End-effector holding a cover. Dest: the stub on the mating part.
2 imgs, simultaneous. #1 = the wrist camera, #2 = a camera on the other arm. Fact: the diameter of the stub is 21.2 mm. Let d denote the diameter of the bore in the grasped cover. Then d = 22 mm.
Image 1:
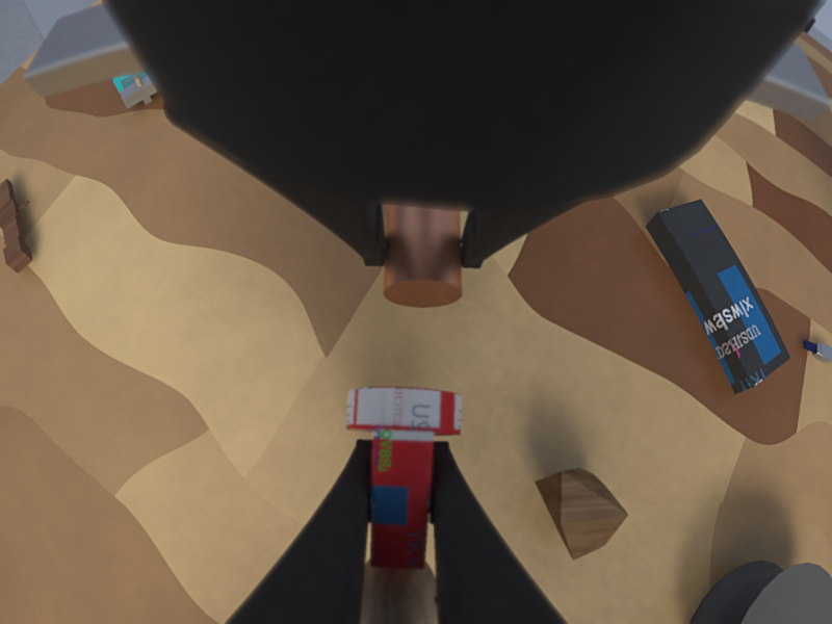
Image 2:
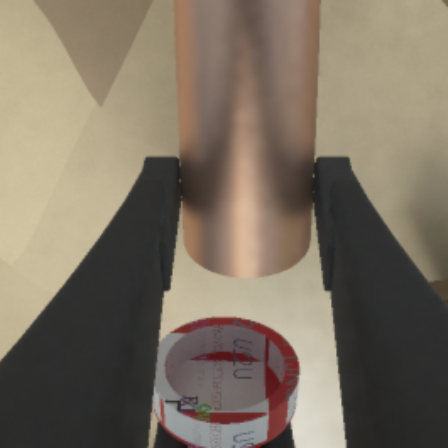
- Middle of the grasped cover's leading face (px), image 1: (405,394)
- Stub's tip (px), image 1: (422,294)
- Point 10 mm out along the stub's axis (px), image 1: (422,330)
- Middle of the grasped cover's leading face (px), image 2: (224,365)
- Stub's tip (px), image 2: (247,238)
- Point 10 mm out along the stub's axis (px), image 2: (247,282)
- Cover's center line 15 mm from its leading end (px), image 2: (224,413)
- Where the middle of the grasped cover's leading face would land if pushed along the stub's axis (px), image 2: (221,253)
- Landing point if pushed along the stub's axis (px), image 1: (407,288)
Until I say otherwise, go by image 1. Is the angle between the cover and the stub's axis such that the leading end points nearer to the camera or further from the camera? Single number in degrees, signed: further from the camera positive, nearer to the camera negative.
-1
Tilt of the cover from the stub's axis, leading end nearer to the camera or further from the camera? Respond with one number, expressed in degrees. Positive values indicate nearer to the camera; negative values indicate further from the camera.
1
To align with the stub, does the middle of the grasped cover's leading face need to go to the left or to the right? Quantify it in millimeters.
Right, 4.0 mm
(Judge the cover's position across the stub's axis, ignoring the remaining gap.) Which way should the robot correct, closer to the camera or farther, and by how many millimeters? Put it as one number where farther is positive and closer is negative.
+4.3 mm
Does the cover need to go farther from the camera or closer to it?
Farther from the camera, by 4.3 mm.
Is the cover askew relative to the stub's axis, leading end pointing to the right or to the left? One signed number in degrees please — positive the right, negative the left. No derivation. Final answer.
1
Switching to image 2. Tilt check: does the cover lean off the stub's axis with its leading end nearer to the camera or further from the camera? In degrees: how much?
Nearer, 1°
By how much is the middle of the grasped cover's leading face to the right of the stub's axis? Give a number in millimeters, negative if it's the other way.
-4.2
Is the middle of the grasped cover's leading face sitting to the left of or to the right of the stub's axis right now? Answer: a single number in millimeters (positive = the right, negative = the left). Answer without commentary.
-4.2
